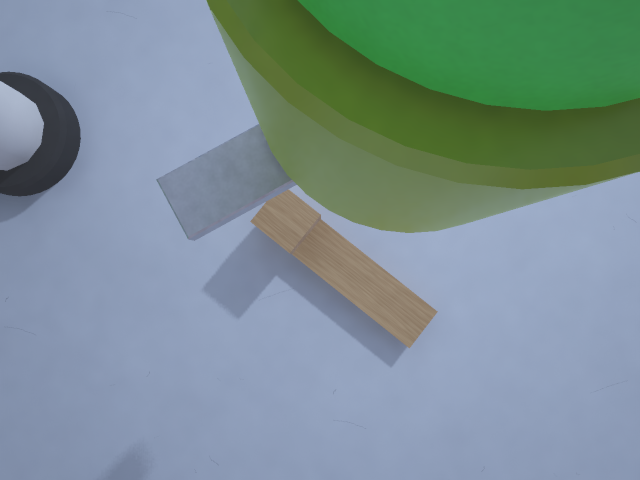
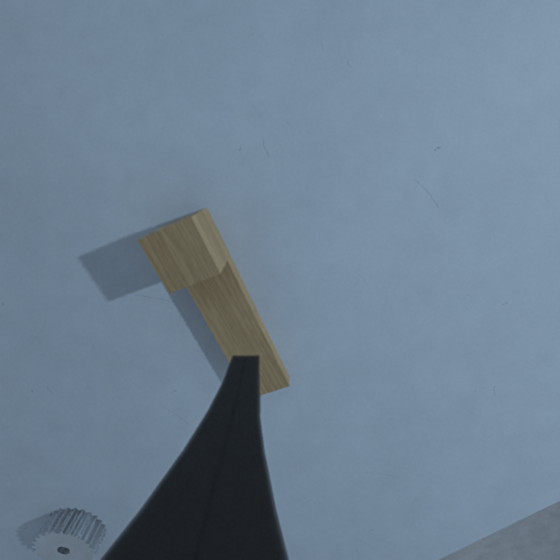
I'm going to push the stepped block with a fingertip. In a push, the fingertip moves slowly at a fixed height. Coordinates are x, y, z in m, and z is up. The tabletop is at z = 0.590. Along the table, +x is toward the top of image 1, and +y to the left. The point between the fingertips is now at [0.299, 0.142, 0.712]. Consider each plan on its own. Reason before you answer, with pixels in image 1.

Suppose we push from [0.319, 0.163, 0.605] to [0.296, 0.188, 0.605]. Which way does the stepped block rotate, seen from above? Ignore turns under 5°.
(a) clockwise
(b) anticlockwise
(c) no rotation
Center of mass: [326, 252]
Path: [320, 175] to [287, 207]
Looking along the push, its line passes 0.043 m right of the center of mass.
Pushing on the right turns it counterclockwise.
Answer: b

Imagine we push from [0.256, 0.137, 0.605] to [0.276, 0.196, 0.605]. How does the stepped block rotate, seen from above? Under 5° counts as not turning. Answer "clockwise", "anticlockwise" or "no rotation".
Center of mass: [326, 252]
Path: [358, 262] to [276, 235]
Looking along the push, its line passes 0.001 m right of the center of mass.
That leaves almost no lever to turn it.
Answer: no rotation
